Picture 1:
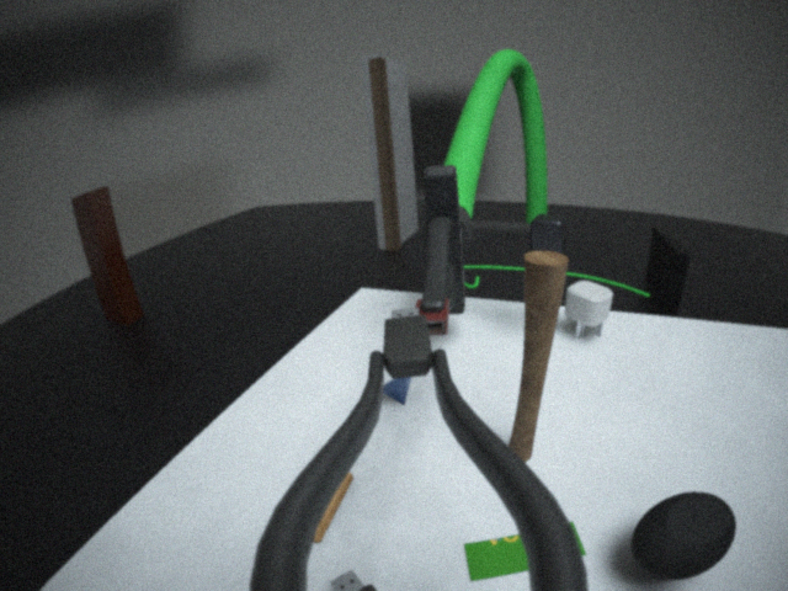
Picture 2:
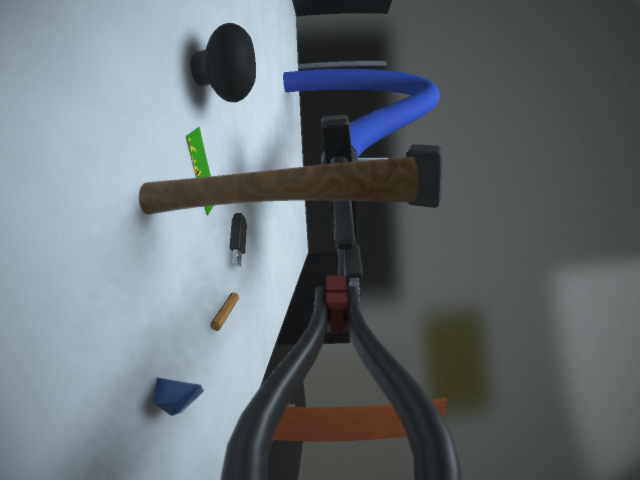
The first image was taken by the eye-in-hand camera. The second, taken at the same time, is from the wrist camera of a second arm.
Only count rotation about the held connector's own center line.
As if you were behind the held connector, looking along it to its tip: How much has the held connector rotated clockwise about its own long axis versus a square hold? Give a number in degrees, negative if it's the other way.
-5.2
